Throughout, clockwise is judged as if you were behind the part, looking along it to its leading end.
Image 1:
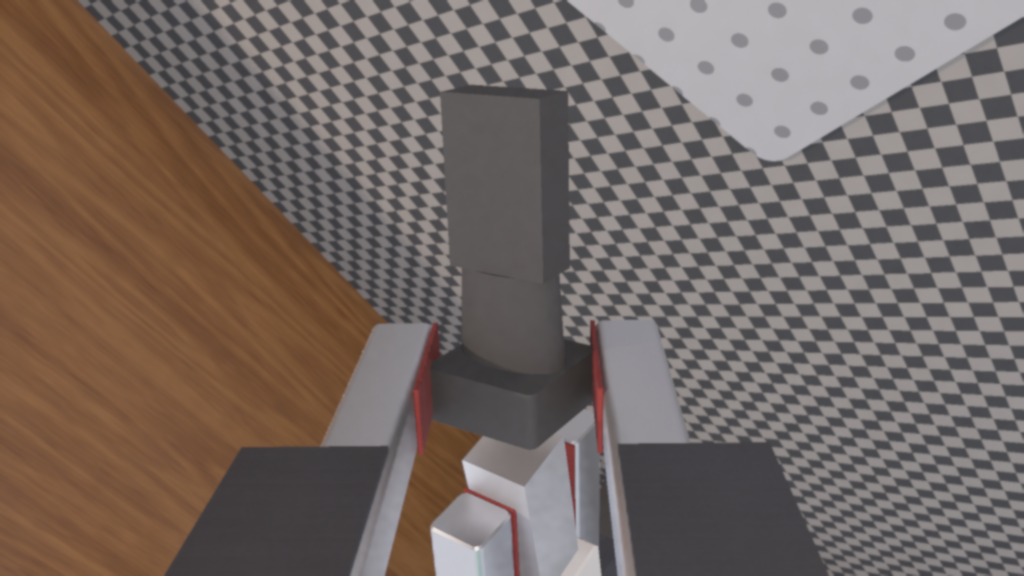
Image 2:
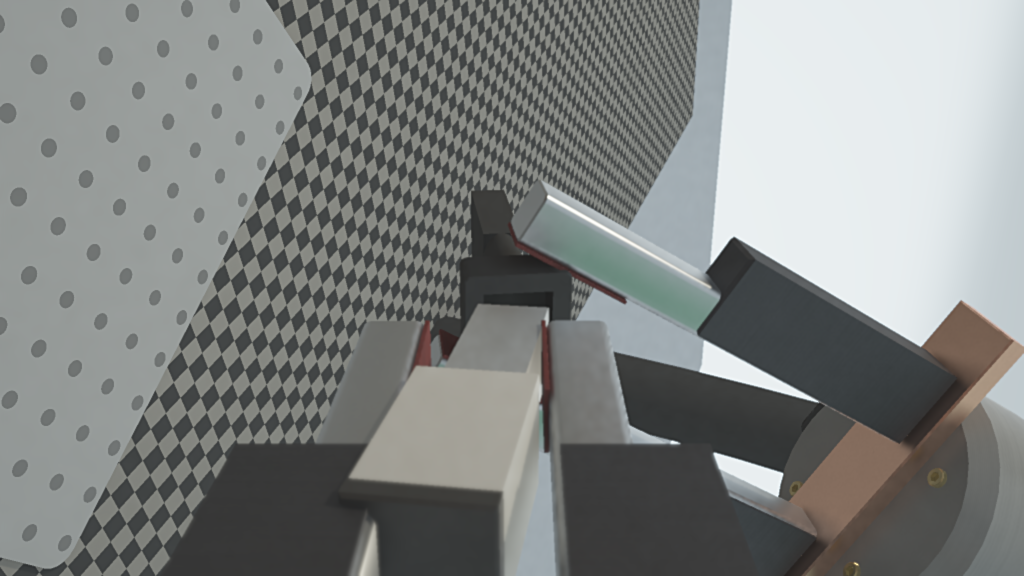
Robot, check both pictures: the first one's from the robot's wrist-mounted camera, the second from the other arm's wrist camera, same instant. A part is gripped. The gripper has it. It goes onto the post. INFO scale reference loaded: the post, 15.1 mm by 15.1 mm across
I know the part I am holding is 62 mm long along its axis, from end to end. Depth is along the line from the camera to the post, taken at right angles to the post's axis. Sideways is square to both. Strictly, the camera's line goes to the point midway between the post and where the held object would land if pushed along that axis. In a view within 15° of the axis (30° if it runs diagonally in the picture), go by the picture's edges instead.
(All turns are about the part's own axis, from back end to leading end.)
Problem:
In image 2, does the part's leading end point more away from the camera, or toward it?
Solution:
toward
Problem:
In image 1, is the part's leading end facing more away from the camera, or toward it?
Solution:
away
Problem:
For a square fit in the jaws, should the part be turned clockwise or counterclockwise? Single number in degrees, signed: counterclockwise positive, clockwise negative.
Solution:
+31
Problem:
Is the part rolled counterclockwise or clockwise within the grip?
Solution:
clockwise
